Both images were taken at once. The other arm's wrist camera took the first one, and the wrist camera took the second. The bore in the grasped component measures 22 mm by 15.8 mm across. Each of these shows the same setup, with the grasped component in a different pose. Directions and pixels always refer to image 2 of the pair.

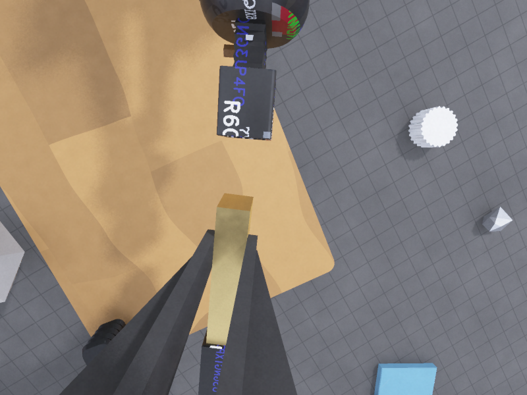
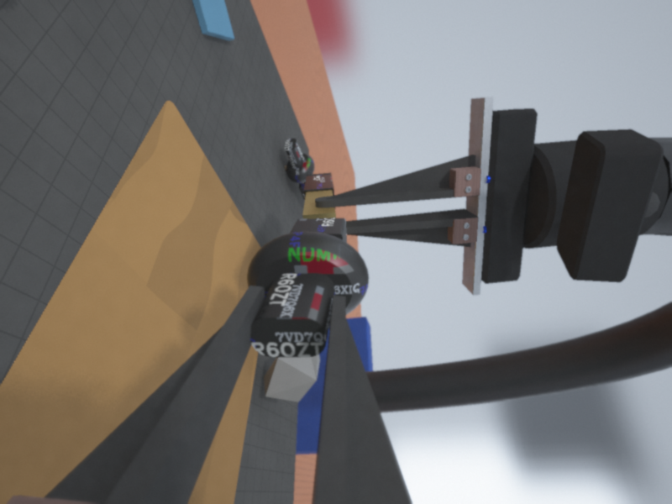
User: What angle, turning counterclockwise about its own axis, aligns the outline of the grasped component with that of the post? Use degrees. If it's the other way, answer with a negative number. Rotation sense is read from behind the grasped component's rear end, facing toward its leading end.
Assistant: 1
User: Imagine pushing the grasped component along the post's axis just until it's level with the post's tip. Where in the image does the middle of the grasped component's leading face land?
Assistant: (322, 222)

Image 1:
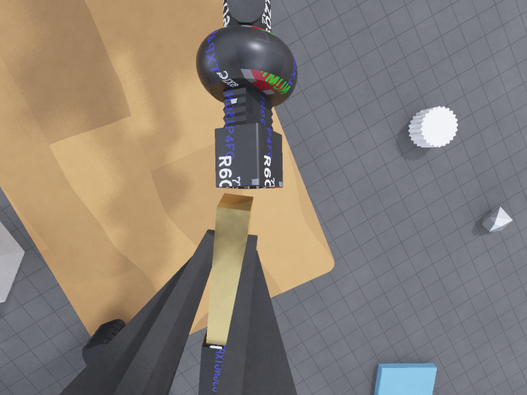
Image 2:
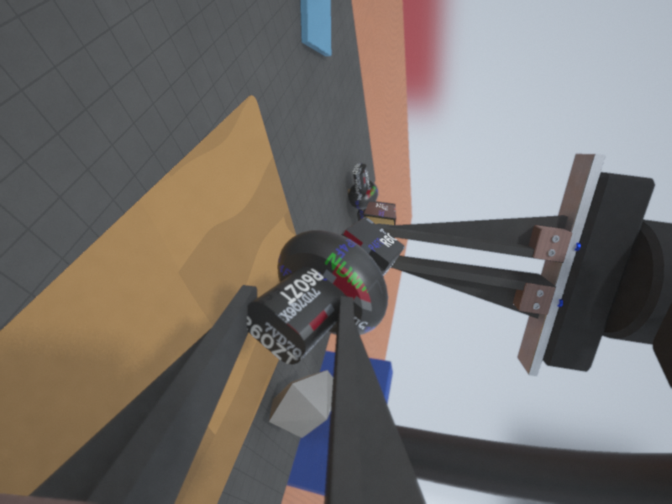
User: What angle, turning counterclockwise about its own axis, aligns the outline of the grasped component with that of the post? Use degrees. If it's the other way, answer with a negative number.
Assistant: 25
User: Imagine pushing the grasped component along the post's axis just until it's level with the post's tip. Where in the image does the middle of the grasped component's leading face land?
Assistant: (376, 242)

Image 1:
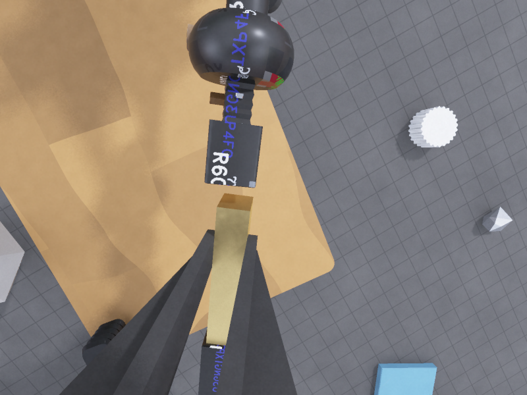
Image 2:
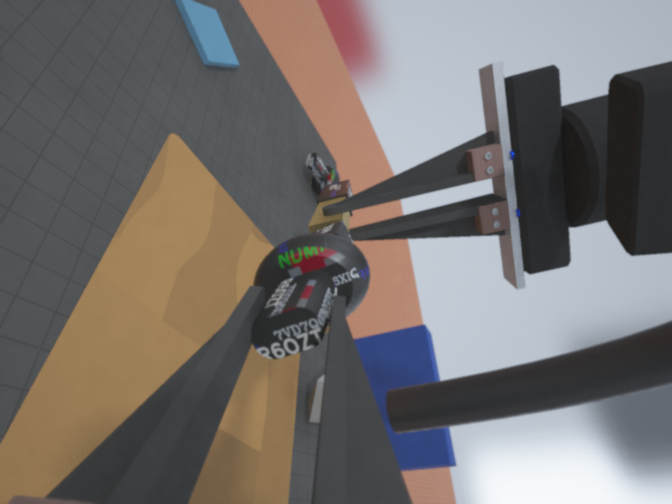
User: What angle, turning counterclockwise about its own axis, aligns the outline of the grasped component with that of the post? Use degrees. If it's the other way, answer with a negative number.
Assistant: -10
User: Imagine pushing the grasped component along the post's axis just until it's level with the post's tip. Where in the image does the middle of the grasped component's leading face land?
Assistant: (329, 240)
